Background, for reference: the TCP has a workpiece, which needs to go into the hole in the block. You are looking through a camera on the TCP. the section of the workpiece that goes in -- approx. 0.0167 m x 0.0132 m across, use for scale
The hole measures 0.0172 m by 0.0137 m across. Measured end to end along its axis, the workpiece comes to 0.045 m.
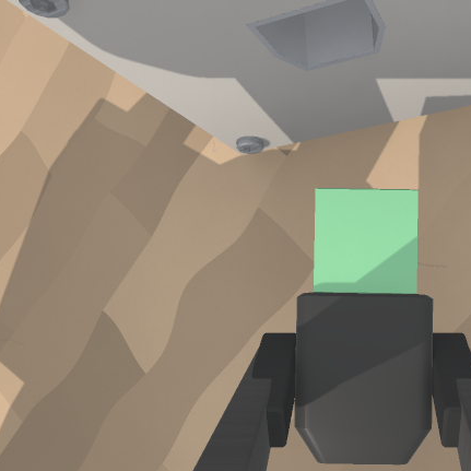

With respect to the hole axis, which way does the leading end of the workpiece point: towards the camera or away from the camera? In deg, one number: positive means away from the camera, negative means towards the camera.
-2
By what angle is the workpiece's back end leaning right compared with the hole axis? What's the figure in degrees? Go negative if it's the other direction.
-5
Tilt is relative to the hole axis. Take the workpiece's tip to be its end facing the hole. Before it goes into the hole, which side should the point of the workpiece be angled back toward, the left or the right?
It should be angled back toward the left.
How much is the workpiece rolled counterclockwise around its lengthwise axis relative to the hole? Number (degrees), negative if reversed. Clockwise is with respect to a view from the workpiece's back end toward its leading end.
-19
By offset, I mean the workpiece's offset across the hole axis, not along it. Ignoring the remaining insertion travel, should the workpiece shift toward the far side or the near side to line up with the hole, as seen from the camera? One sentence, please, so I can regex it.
It should shift toward the near side.
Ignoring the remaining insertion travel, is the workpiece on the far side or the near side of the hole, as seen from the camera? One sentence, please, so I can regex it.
It is on the far side.
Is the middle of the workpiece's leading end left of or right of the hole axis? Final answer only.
Right
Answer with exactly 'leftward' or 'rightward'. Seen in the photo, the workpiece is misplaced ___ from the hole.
rightward
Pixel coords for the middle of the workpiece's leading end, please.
(366, 199)
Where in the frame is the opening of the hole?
(324, 36)
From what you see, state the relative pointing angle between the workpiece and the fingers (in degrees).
59
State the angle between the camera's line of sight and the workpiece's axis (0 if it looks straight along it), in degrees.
75
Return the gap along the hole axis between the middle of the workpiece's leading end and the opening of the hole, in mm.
23
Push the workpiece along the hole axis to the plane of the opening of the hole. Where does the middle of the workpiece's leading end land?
(357, 72)
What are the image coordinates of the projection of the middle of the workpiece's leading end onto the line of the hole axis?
(334, 179)
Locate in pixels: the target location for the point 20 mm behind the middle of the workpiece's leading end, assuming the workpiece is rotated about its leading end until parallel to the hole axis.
(374, 312)
